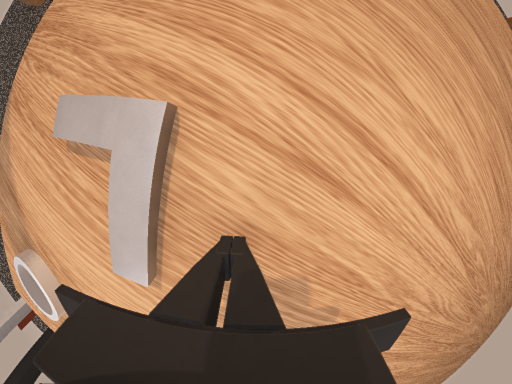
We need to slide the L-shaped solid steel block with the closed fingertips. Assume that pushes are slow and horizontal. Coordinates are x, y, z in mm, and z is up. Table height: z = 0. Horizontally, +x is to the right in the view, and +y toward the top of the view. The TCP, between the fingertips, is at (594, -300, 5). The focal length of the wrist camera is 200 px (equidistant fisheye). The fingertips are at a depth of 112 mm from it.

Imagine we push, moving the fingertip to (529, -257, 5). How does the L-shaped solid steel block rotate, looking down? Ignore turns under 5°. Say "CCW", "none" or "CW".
none
